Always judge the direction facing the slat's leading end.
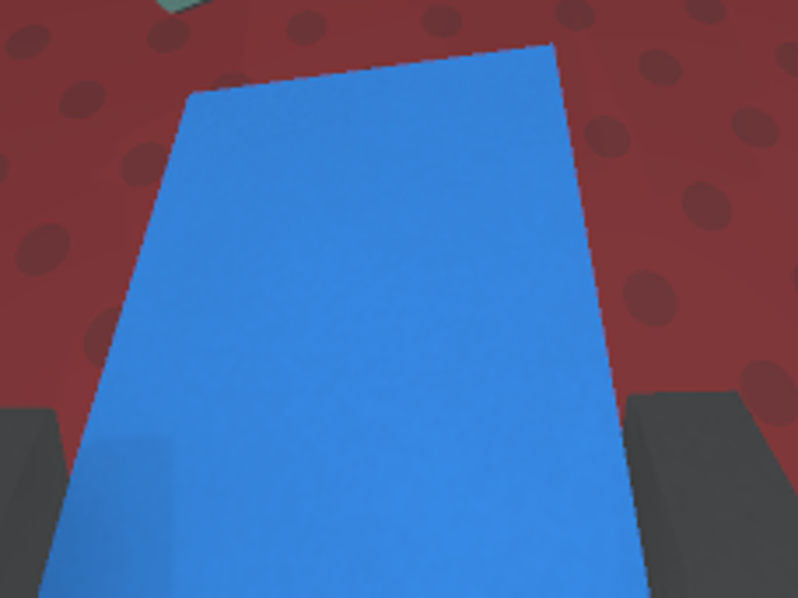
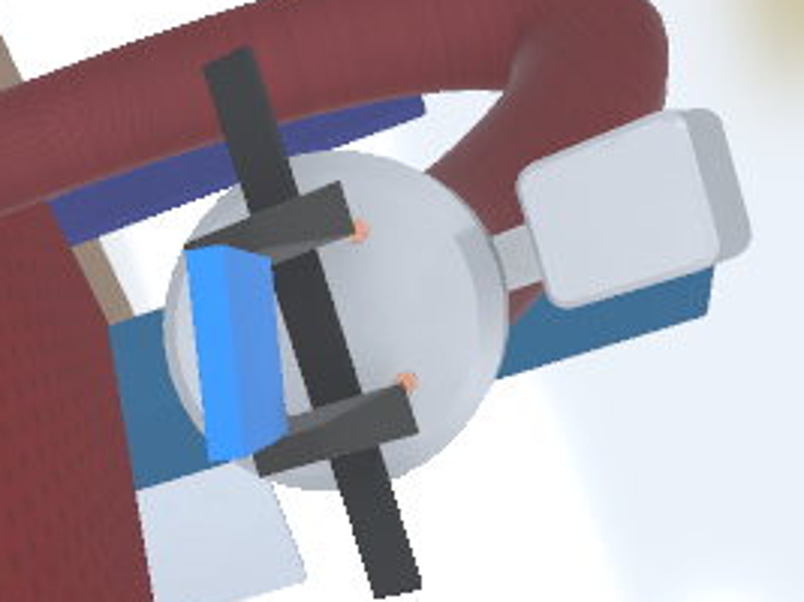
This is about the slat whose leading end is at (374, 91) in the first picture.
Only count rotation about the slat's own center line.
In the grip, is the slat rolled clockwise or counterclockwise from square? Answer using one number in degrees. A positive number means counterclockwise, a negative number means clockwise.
-12

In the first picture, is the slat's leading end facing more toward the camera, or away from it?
Away
